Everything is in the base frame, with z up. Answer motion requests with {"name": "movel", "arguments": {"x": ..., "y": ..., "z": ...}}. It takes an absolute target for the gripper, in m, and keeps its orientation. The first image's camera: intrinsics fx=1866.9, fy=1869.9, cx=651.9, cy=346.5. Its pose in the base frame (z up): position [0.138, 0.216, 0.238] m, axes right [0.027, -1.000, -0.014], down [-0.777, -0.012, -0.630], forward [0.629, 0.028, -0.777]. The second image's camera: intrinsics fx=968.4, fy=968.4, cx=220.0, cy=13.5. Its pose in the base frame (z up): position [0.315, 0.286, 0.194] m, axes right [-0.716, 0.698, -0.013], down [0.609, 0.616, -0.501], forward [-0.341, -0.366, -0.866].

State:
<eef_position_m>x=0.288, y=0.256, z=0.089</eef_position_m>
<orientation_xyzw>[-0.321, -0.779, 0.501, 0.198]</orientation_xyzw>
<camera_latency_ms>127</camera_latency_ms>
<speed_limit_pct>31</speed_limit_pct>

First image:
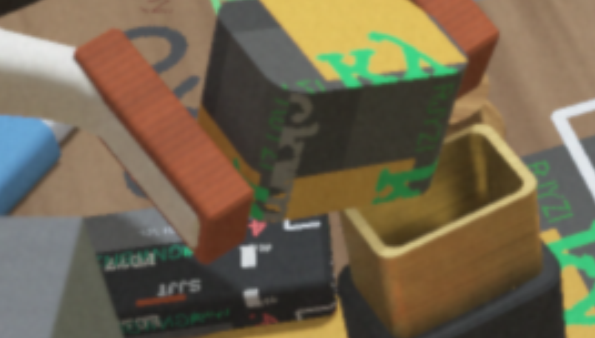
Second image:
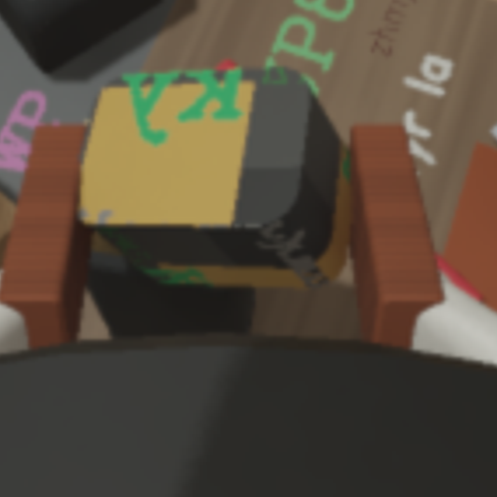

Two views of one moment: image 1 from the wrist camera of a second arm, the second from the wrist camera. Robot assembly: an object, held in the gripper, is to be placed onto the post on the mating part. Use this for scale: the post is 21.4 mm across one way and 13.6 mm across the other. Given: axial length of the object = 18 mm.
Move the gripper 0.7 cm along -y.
{"name": "movel", "arguments": {"x": 0.288, "y": 0.249, "z": 0.089}}
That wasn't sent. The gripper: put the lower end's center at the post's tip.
{"name": "movel", "arguments": {"x": 0.291, "y": 0.243, "z": 0.082}}
